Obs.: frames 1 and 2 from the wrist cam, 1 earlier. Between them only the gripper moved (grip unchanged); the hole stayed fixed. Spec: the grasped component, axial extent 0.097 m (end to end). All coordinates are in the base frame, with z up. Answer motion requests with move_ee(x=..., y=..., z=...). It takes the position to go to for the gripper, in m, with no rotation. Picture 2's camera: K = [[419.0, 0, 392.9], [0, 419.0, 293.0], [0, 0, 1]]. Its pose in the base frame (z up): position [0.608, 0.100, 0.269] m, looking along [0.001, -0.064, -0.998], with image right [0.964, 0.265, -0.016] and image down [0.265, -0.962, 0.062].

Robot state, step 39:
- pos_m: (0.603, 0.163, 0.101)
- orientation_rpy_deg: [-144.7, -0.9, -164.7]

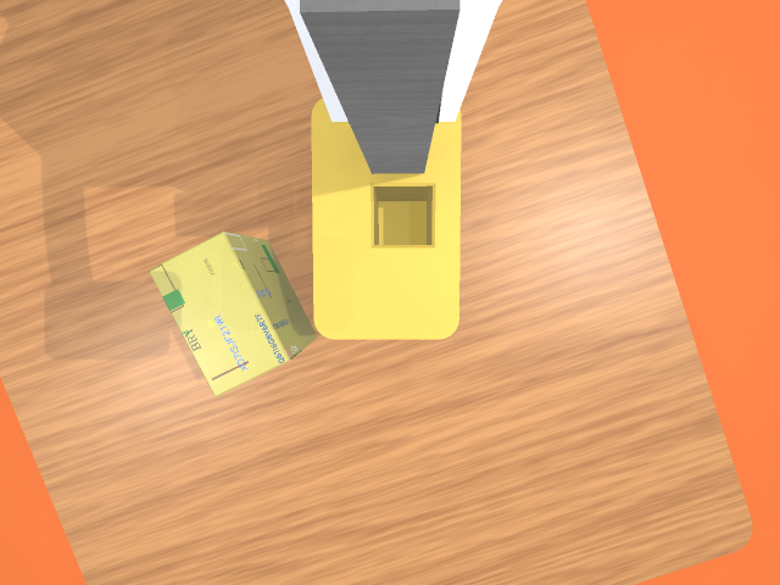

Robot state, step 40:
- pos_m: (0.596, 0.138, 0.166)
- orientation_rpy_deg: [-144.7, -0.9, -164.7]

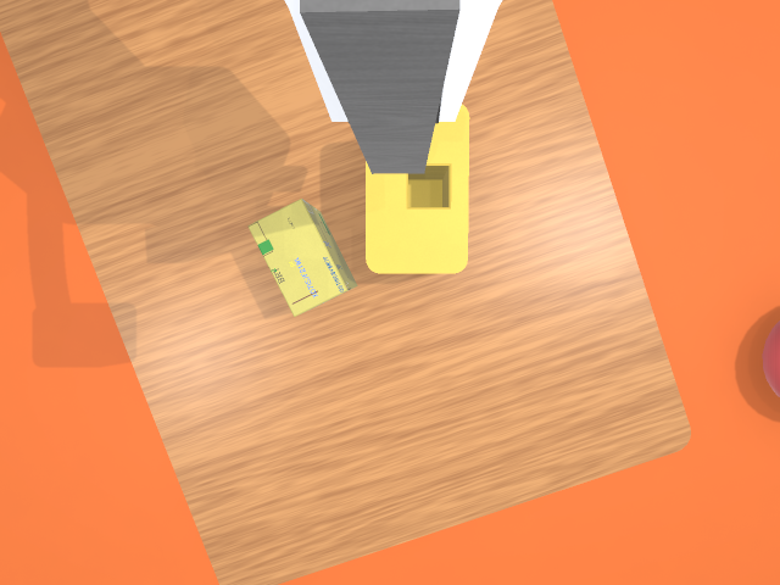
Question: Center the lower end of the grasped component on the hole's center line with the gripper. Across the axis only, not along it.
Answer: move_ee(x=0.611, y=0.142, z=0.166)
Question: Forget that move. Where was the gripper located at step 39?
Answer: (0.603, 0.163, 0.101)
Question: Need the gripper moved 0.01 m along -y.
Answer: move_ee(x=0.596, y=0.128, z=0.166)
